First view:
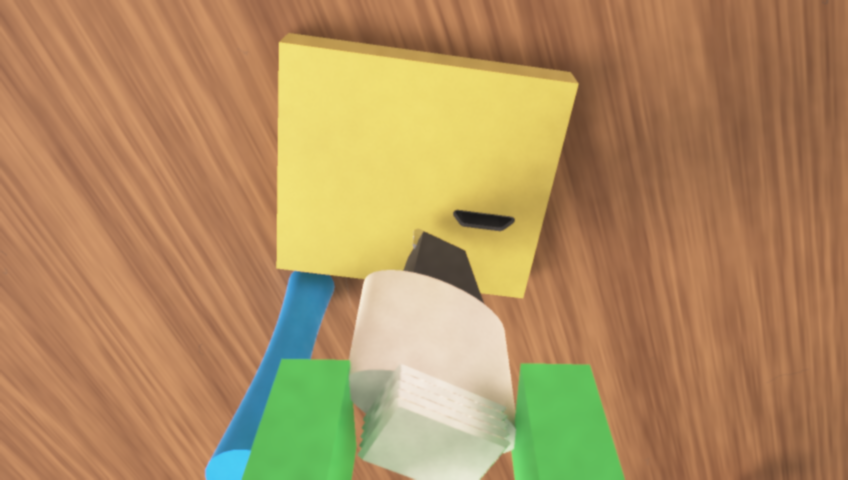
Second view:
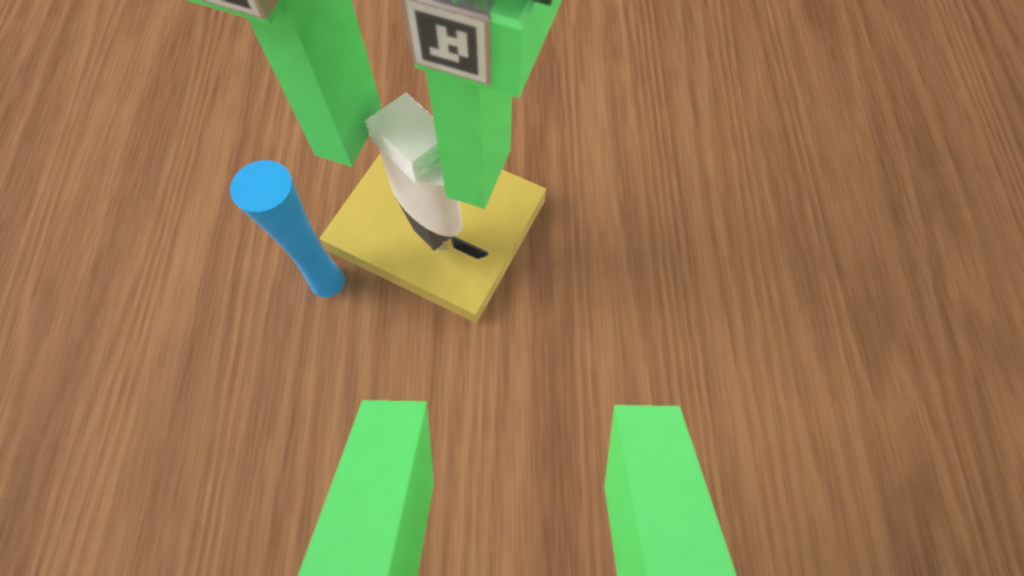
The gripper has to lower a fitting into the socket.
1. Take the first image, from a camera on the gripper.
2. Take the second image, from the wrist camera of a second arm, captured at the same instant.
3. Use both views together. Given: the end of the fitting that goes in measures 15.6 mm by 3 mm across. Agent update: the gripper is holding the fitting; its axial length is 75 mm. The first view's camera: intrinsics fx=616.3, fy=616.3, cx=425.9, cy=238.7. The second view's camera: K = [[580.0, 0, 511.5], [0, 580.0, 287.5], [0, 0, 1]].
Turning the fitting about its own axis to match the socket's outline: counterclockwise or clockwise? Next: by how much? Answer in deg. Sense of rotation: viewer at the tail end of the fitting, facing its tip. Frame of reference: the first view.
20° counterclockwise
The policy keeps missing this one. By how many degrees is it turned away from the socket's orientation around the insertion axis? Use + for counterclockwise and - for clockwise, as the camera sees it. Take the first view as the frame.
-20°
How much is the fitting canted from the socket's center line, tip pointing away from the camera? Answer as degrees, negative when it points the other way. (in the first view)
0
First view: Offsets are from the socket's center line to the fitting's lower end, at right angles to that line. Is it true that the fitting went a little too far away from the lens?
Yes
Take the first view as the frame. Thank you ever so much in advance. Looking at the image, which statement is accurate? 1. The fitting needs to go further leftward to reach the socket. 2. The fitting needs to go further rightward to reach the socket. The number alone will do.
2
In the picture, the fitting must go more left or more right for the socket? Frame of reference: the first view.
More right
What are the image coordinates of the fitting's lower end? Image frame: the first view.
x=436, y=241
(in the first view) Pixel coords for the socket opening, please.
x=483, y=221
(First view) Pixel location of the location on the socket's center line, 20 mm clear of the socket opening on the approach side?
x=487, y=258
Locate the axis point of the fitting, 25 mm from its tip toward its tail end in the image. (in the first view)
x=435, y=292
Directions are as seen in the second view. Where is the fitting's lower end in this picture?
x=434, y=241
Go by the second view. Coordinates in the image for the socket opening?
x=468, y=248
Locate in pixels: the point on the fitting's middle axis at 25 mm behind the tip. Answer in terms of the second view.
x=427, y=211
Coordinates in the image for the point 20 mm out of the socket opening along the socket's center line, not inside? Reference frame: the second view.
x=465, y=226
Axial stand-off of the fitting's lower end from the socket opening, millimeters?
5 mm
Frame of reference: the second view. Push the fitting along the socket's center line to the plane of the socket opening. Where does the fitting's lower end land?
x=435, y=247
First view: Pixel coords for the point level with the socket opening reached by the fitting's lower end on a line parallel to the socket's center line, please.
x=436, y=232
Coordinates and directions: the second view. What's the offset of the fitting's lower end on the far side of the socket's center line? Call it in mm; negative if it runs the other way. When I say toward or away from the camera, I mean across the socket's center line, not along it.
3
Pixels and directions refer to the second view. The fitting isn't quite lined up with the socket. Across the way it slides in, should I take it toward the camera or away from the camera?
toward
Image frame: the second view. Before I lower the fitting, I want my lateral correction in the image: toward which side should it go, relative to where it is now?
The right.
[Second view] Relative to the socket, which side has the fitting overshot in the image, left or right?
Left
